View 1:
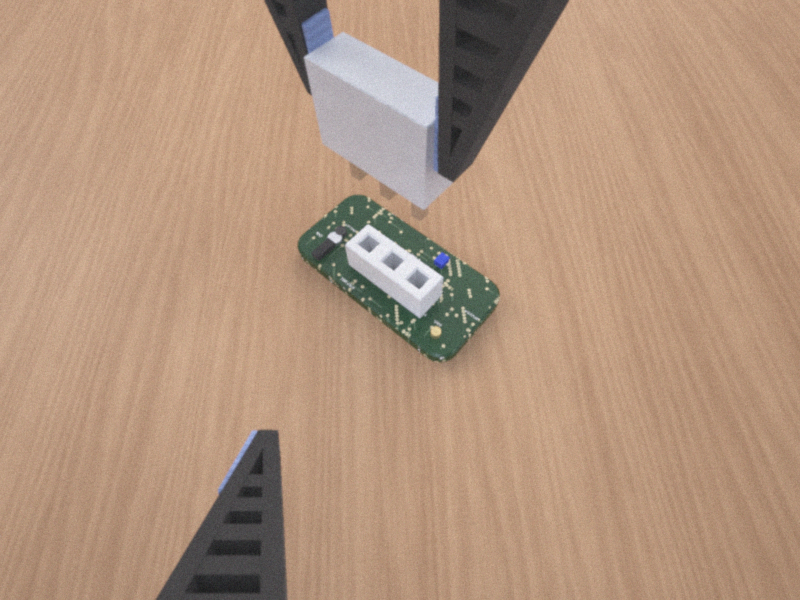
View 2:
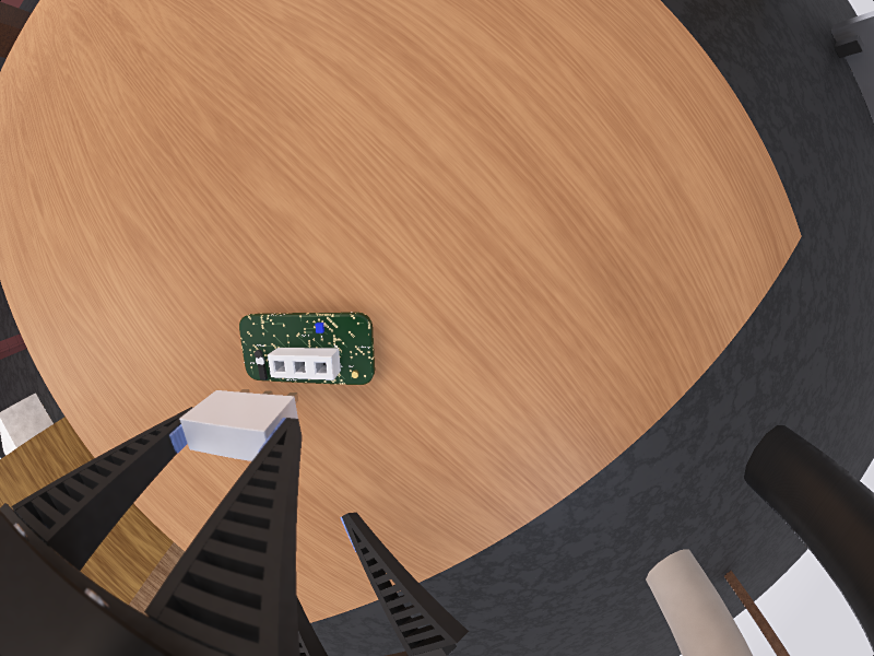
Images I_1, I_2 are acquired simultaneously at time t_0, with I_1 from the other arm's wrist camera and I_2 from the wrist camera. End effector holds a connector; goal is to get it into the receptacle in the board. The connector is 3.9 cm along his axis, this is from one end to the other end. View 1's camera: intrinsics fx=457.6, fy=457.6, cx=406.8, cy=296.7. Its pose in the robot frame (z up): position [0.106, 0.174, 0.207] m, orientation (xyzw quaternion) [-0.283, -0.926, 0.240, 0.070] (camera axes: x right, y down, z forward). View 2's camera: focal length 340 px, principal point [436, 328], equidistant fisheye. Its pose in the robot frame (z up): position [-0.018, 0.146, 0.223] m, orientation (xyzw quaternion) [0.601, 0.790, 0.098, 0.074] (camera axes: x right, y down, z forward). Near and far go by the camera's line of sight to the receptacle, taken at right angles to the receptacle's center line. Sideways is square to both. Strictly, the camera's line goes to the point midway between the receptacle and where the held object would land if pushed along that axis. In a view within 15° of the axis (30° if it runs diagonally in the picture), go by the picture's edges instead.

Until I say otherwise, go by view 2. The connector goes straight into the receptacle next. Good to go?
Yes. It's lined up and straight, so slide it straight in.

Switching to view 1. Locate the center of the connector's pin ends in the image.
[388, 194]

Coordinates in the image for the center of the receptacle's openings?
[393, 260]

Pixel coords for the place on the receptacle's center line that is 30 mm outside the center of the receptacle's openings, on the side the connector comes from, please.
[389, 206]

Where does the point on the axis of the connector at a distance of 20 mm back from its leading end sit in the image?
[385, 141]

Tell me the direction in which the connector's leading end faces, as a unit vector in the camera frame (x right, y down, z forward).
[0.01, 0.48, 0.87]

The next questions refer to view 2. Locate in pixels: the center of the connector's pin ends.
[269, 394]

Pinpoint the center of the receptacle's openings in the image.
[299, 367]

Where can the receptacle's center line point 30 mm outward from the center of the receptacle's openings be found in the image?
[275, 391]

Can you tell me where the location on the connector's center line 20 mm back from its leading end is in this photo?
[247, 416]

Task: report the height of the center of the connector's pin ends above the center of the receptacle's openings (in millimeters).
34.7 mm

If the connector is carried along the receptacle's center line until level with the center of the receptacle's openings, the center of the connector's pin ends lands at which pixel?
[298, 366]

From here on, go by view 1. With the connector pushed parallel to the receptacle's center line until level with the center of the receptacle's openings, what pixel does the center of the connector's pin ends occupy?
[392, 258]

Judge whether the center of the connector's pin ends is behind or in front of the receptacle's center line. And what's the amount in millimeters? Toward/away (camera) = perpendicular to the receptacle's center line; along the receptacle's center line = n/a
Behind, 0.6 mm
